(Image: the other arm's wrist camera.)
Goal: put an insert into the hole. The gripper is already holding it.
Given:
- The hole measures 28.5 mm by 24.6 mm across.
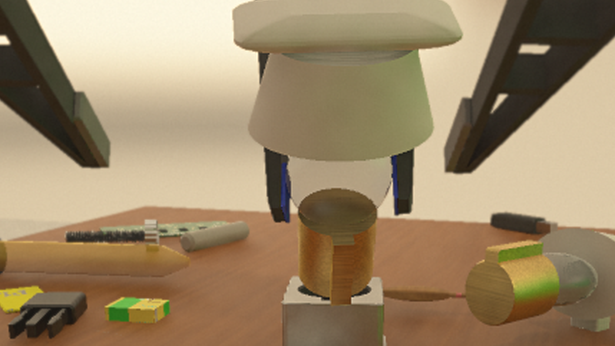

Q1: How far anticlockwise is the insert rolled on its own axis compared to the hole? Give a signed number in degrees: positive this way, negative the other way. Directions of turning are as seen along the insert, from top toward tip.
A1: 9
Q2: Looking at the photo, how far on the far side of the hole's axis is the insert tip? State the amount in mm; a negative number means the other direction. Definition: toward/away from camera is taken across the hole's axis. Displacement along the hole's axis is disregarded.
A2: -17.7
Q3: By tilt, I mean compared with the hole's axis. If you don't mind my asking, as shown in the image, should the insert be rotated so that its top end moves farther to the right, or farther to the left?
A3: Its top end should move 2° farther to the left.
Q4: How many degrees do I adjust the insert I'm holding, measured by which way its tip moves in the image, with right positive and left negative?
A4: 2°
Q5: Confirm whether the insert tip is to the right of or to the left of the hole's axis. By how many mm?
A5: Right, 0.1 mm
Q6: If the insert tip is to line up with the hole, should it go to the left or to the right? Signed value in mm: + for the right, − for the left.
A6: -0.1
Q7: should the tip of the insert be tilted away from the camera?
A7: no
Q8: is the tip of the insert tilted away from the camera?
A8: yes
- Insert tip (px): (335, 274)
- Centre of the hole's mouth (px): (334, 289)
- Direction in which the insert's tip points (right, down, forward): [-0.02, 0.67, 0.74]
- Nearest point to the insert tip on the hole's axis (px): (334, 263)
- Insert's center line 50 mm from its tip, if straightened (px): (335, 112)
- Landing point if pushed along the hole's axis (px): (334, 301)
